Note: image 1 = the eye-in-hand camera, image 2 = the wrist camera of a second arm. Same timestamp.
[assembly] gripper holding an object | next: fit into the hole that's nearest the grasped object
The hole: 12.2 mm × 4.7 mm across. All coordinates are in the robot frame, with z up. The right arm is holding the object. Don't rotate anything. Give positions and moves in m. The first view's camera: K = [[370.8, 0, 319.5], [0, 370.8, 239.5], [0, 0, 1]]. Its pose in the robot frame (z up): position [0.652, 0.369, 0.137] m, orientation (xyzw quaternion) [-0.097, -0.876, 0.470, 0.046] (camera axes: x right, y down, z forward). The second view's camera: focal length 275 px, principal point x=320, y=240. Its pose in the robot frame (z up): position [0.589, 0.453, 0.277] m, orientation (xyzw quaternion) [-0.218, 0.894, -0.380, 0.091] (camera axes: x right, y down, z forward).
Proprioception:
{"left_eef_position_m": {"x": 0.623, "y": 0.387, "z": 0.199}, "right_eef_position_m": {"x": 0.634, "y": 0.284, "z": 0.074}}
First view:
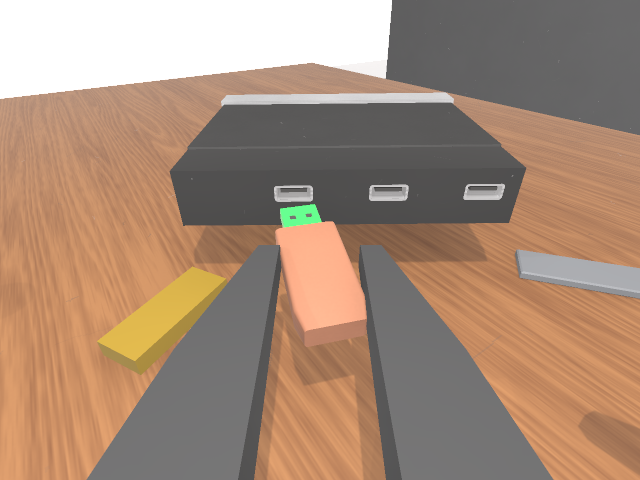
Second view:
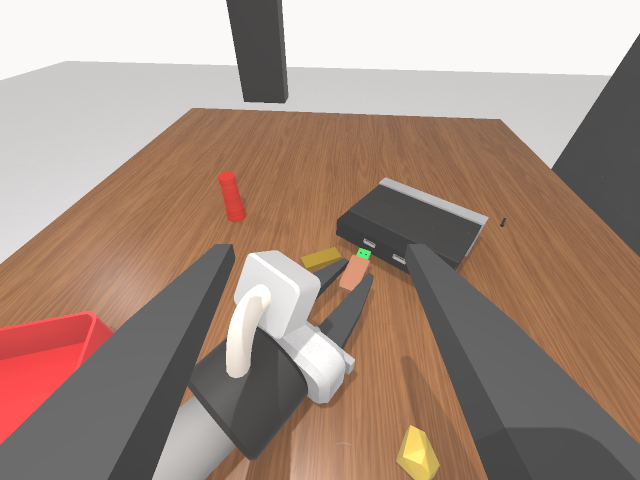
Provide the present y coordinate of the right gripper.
0.284

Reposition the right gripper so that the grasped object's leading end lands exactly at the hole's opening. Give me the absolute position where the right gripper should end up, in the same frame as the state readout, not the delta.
{"x": 0.634, "y": 0.273, "z": 0.075}
